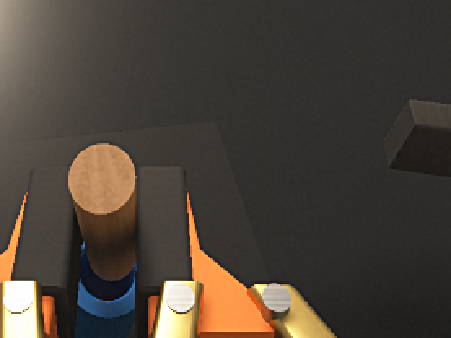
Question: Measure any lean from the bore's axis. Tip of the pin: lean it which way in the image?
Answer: Left
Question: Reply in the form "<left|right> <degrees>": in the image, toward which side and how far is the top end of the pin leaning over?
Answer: left 6
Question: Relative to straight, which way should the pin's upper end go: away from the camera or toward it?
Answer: Its upper end should go away from the camera.
